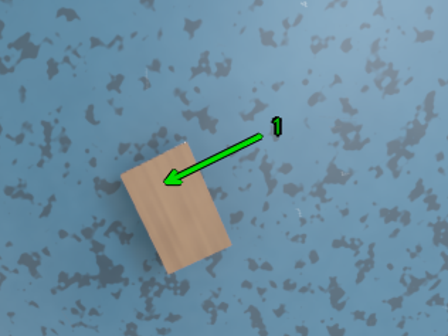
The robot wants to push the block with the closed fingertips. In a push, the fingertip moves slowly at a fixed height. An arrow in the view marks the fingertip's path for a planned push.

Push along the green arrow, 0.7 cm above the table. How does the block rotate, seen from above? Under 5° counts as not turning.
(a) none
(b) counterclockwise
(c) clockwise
b
